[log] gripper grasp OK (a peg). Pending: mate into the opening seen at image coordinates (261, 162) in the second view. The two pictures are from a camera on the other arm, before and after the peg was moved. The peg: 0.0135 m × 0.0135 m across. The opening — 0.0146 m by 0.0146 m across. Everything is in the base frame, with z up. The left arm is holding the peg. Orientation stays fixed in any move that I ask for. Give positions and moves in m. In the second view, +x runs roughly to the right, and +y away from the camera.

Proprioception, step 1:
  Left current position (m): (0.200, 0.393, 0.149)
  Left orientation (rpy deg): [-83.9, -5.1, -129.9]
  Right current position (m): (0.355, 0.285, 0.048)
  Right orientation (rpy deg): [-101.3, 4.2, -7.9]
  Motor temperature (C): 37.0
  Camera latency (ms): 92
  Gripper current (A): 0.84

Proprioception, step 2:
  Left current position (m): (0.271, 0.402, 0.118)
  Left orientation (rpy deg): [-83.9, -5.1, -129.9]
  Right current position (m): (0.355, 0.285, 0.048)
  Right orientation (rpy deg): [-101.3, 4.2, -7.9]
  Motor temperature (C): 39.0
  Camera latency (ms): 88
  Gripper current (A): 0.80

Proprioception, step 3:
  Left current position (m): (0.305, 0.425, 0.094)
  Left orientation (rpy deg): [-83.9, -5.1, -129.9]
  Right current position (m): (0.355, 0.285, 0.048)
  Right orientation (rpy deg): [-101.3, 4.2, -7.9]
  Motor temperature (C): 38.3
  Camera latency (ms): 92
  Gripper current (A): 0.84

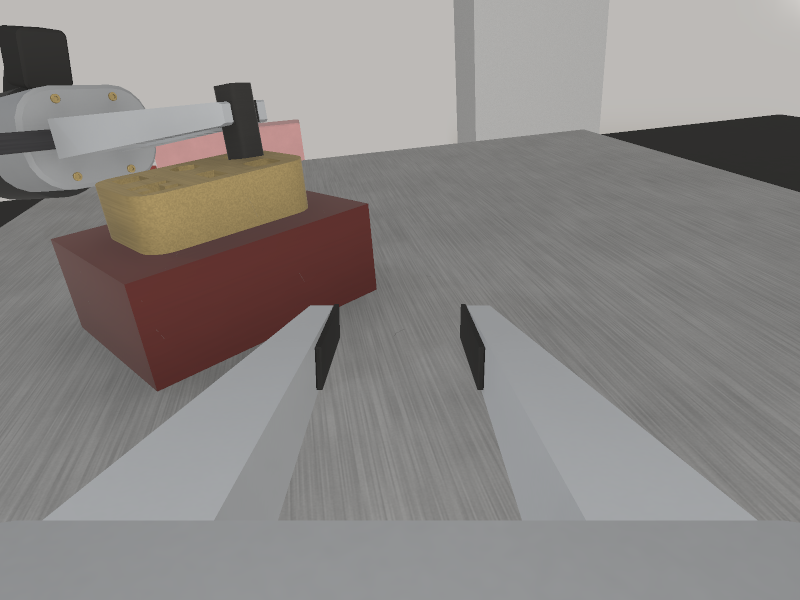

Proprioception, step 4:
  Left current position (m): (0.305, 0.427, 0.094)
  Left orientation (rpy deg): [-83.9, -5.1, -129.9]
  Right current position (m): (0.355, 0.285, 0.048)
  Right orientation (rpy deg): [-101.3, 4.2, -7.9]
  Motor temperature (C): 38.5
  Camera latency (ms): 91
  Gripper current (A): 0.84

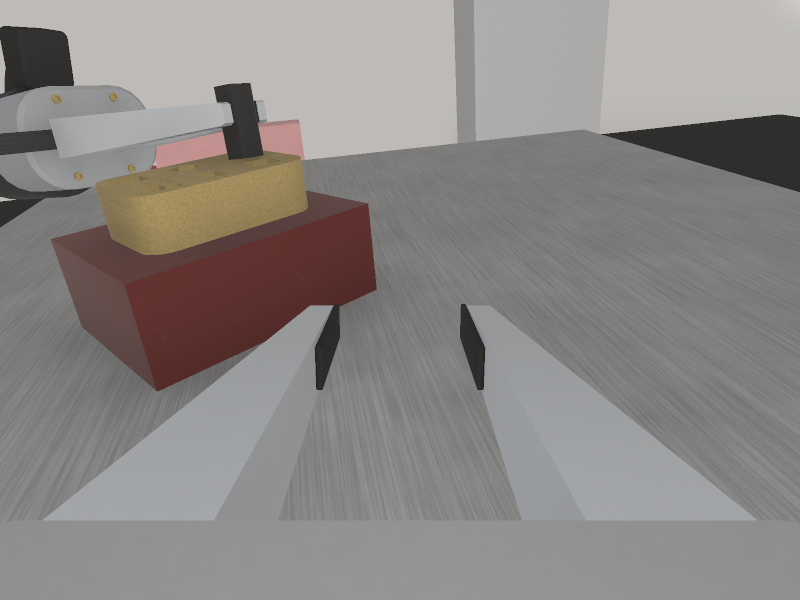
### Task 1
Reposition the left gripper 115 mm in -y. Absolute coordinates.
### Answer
(0.305, 0.312, 0.094)

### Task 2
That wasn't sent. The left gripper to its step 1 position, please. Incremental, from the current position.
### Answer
(-0.105, -0.034, 0.055)
